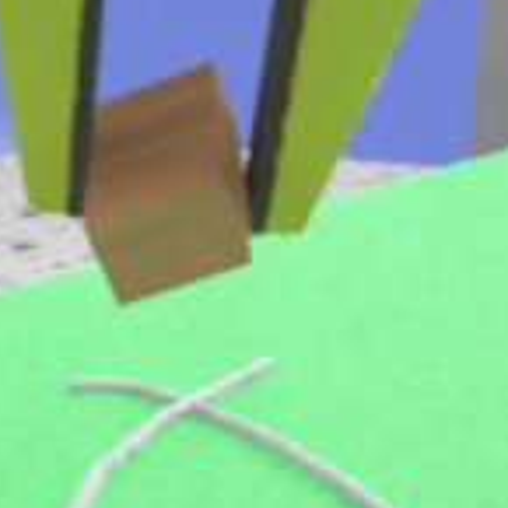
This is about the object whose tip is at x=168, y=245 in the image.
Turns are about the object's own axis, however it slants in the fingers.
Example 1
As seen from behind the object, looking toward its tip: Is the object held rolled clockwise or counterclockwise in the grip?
Clockwise
